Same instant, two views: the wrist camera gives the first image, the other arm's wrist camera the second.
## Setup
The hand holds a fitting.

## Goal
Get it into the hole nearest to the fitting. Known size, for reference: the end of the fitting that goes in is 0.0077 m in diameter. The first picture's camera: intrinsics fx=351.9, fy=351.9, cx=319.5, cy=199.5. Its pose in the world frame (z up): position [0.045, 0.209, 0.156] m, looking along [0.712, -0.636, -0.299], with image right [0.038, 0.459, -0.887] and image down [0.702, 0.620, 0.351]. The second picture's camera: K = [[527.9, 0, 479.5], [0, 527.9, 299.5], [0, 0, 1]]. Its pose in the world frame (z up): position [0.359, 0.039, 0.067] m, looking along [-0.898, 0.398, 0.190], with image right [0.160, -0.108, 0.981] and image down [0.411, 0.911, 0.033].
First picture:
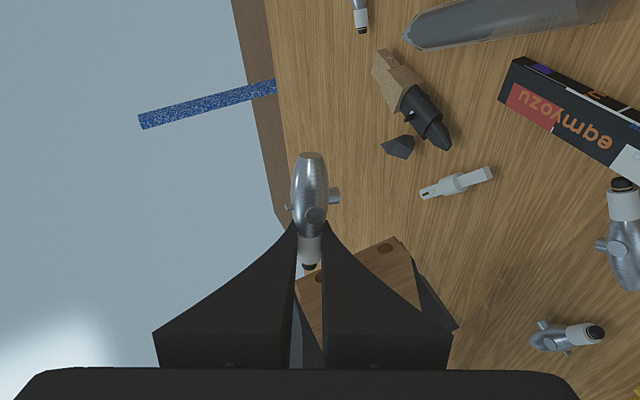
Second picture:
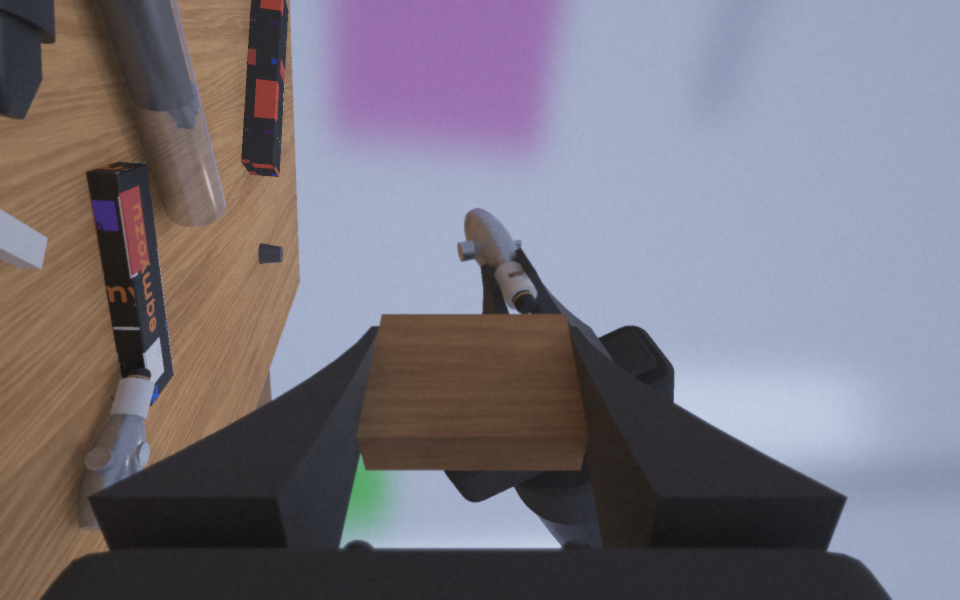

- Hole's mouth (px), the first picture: [322, 276]
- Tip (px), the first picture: [309, 266]
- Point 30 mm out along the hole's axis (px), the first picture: [304, 232]
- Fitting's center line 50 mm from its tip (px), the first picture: [310, 172]
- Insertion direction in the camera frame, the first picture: [0.28, 0.81, 0.52]
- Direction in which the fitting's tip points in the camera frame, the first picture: [-0.02, 0.91, 0.41]
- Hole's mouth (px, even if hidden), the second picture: [516, 326]
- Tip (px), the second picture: [527, 307]
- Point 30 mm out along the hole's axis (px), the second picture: [512, 272]
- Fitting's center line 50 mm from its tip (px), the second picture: [481, 228]
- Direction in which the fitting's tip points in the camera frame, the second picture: [0.33, 0.66, -0.68]
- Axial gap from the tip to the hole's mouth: 9.2 mm
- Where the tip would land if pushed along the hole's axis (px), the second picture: [529, 325]
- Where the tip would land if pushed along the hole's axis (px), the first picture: [314, 279]
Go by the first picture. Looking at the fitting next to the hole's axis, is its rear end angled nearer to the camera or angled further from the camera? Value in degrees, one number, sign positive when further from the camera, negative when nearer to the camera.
4
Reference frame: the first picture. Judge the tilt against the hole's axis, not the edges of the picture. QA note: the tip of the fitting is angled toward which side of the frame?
Left
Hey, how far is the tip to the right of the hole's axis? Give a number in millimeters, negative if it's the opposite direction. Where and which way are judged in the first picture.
-4.4
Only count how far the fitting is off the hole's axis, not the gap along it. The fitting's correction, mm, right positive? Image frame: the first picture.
4.4 mm
